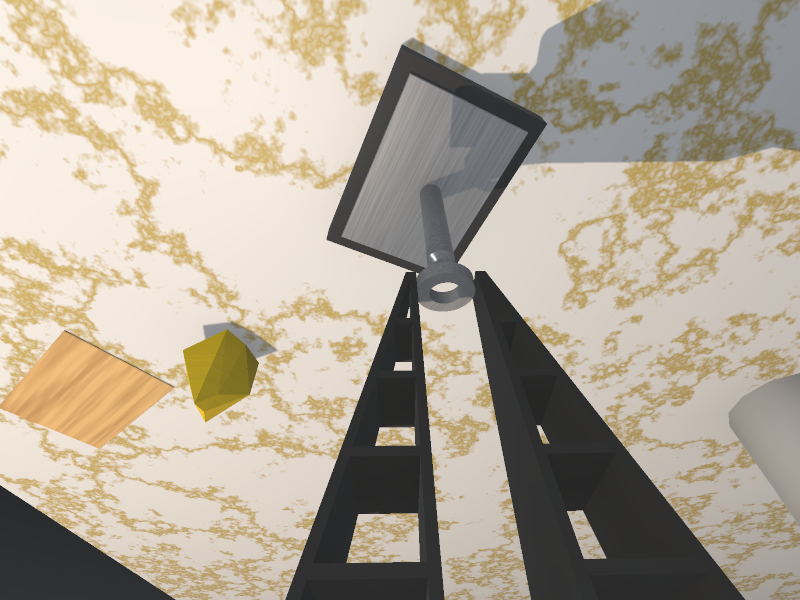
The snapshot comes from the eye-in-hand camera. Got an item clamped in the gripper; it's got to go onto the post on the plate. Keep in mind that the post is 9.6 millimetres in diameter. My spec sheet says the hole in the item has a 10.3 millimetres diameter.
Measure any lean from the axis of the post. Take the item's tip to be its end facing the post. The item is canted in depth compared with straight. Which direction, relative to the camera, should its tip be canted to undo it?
Away from the camera
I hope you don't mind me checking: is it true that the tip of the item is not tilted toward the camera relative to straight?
No
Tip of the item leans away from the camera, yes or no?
No
